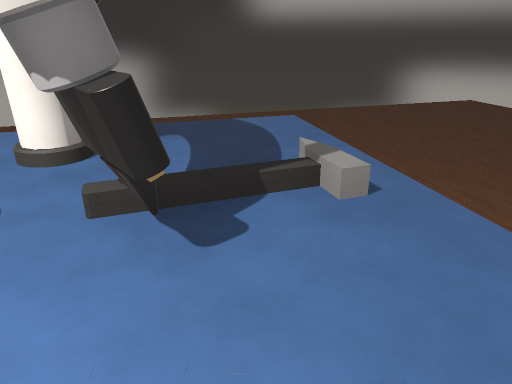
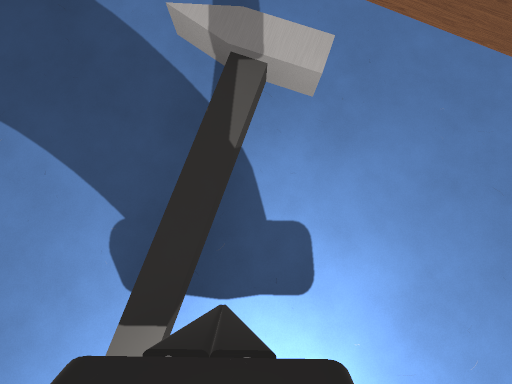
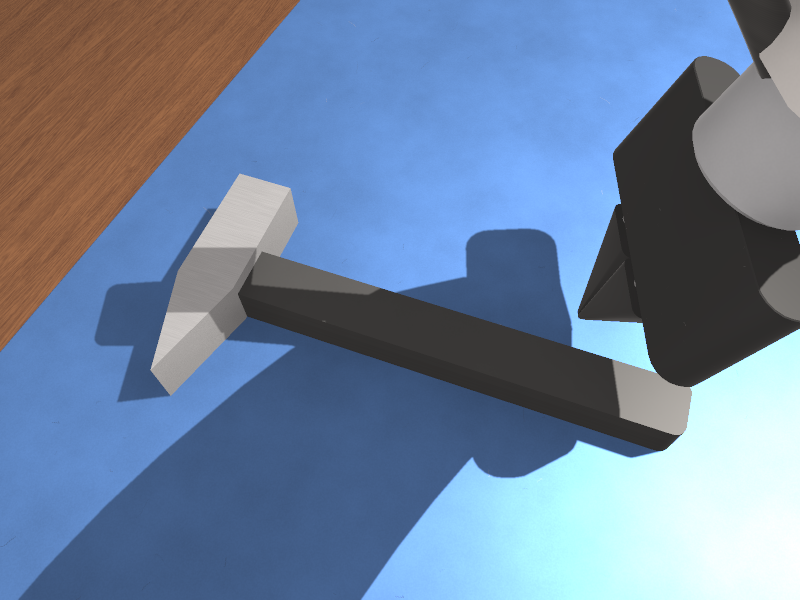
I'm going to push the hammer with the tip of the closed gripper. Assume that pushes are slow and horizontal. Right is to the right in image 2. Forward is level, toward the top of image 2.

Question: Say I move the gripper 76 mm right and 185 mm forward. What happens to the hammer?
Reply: It slides, and turns counterclockwise by about 30° (seen from above).
